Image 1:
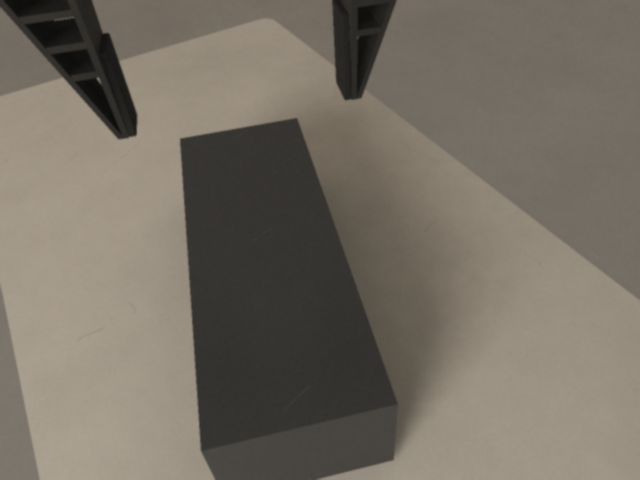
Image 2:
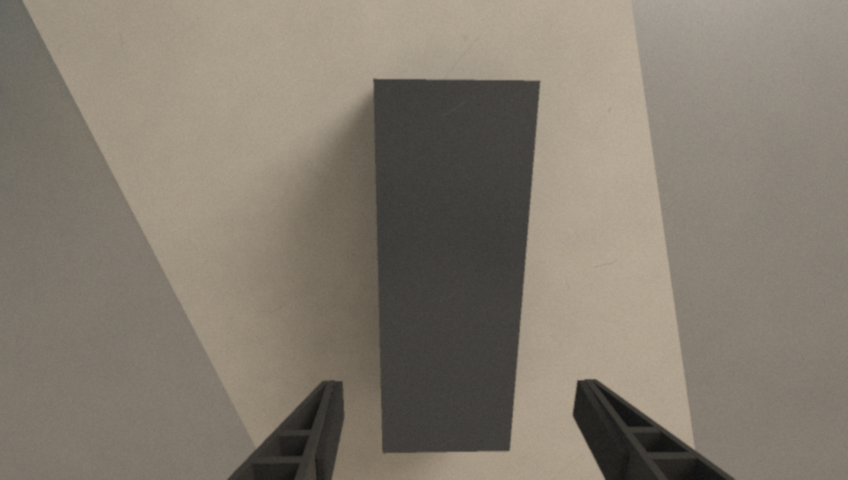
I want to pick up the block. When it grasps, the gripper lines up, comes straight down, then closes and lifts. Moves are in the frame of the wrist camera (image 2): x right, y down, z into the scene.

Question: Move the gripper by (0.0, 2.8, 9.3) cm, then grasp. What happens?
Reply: It's held firmly, and lifts cleanly.

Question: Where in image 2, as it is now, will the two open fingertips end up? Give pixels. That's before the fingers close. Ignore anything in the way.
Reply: (376, 388) and (512, 387)

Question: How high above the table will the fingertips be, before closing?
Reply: 0.8 cm
